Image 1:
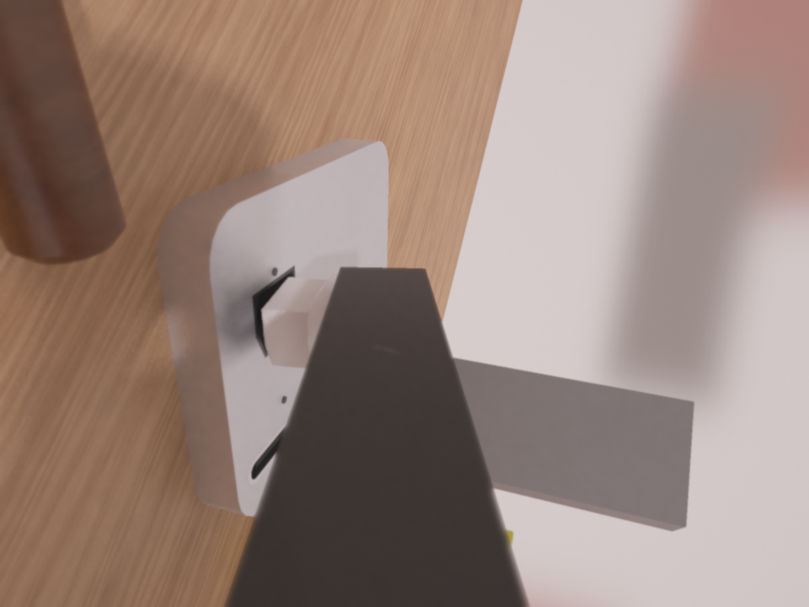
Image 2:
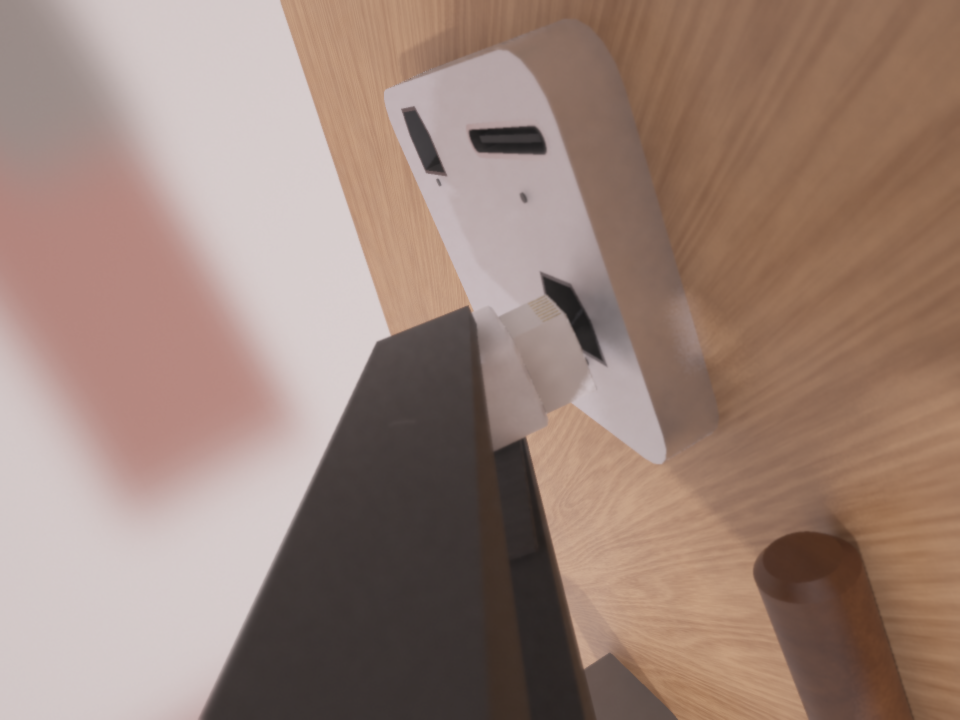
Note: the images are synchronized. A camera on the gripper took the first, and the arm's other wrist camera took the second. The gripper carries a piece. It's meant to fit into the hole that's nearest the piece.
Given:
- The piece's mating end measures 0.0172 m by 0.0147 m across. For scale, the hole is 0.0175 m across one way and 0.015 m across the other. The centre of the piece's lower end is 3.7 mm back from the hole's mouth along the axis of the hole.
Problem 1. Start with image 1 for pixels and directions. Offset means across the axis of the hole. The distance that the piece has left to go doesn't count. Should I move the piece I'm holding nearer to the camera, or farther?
I should move it farther.
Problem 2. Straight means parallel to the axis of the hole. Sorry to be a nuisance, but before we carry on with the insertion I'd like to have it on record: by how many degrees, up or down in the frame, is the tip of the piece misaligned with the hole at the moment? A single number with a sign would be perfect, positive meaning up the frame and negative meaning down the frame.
-6°
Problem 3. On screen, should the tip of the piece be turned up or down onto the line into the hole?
up
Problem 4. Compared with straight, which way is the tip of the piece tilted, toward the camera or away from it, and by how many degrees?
Toward the camera, 8°
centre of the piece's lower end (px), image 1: (278, 322)
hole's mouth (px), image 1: (277, 312)
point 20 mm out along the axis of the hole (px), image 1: (357, 327)
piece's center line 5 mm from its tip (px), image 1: (300, 324)
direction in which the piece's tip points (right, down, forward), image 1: [-0.99, -0.07, 0.11]
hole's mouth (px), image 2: (569, 316)
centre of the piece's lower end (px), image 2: (569, 337)
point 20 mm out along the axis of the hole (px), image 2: (478, 366)
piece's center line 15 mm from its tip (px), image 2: (494, 373)
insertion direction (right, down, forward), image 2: [0.86, -0.48, 0.16]
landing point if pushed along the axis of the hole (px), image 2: (586, 328)
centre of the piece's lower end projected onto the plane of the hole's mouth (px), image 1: (263, 320)
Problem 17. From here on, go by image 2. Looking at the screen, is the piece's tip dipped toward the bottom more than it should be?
Yes
